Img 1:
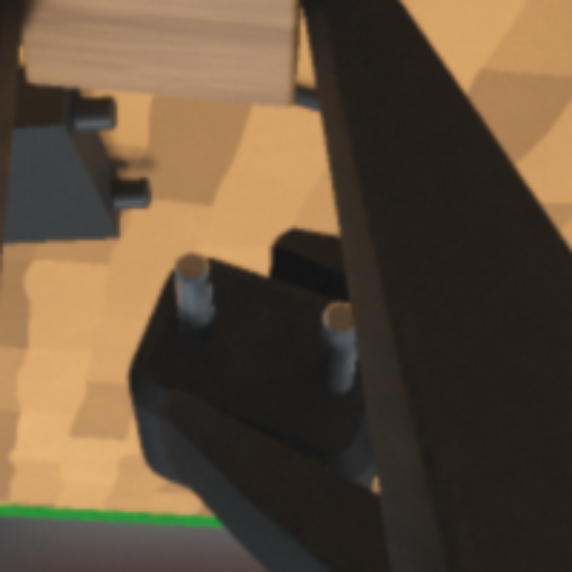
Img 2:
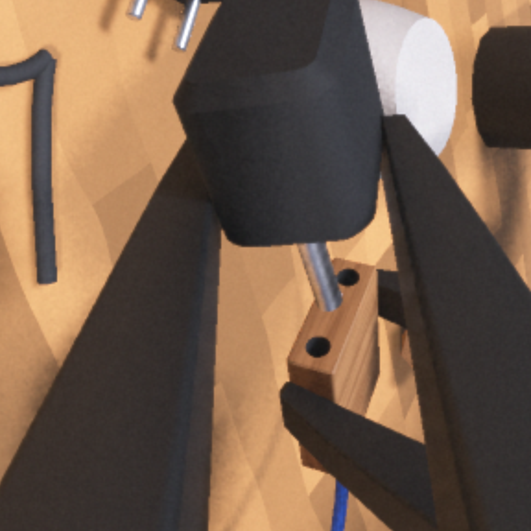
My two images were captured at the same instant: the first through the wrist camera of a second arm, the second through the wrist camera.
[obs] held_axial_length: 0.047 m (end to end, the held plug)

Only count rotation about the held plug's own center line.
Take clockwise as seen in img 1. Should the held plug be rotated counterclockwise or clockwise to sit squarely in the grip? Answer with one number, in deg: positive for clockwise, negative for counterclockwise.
10
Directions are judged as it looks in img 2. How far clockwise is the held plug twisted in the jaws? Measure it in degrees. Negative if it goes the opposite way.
10
